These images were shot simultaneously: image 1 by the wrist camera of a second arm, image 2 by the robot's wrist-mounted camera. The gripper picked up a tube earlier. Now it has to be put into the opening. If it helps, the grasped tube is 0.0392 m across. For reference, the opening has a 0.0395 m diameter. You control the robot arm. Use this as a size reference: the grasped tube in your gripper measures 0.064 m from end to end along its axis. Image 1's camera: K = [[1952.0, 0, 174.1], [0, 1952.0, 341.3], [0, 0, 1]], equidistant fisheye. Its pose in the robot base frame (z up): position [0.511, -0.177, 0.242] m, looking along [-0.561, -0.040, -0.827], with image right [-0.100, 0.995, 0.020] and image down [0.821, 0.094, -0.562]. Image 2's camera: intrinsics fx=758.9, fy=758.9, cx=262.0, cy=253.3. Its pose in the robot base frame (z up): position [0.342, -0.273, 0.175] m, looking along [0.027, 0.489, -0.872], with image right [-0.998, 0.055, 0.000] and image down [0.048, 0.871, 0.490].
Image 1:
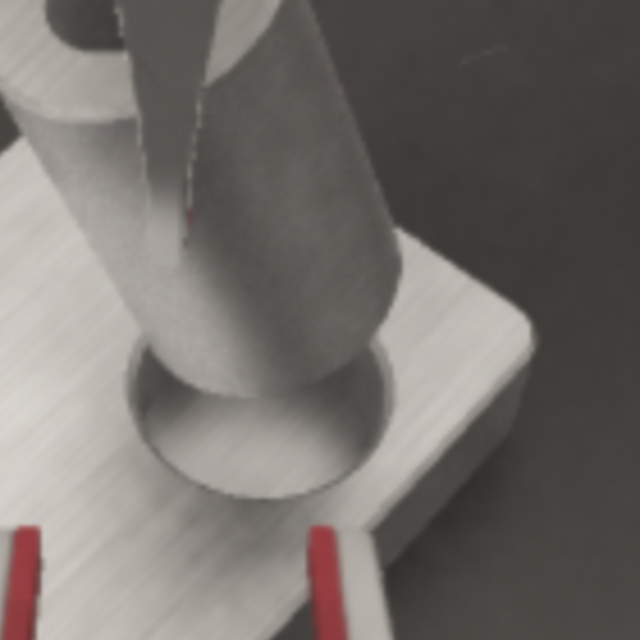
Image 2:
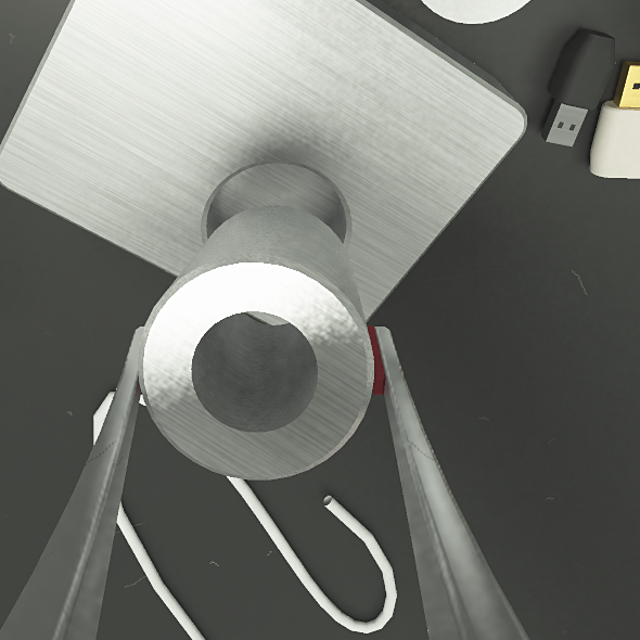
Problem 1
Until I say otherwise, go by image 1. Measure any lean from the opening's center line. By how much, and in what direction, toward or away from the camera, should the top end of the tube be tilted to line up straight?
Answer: 3° away from the camera

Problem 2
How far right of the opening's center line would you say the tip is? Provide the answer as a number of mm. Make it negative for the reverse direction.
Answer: -0.5

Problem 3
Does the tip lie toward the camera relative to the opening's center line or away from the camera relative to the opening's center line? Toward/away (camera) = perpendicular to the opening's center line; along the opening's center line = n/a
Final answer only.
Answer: toward
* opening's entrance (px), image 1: (261, 384)
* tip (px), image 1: (268, 279)
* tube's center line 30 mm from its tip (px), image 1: (208, 154)
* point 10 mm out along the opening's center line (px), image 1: (264, 348)
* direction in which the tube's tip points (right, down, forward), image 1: [0.30, 0.52, 0.80]
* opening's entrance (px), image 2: (276, 230)
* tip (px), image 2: (274, 284)
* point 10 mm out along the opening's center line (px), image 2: (277, 248)
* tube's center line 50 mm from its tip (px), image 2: (260, 347)
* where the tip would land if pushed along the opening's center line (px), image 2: (272, 229)
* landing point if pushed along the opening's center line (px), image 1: (257, 389)
